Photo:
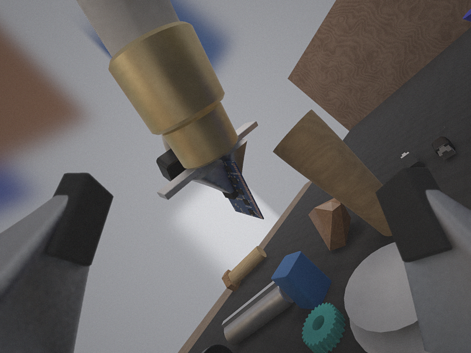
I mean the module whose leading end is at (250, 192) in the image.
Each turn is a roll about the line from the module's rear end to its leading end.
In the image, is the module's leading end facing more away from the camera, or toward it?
Toward

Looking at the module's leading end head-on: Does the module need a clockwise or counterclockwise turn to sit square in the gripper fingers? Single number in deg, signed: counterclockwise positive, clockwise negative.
1

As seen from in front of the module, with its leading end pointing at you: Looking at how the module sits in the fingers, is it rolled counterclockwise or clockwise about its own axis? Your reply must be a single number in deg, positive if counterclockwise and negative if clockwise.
-1

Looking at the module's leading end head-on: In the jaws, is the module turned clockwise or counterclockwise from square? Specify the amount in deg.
Clockwise, 1°

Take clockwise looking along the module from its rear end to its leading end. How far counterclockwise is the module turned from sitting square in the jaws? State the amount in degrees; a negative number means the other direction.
1
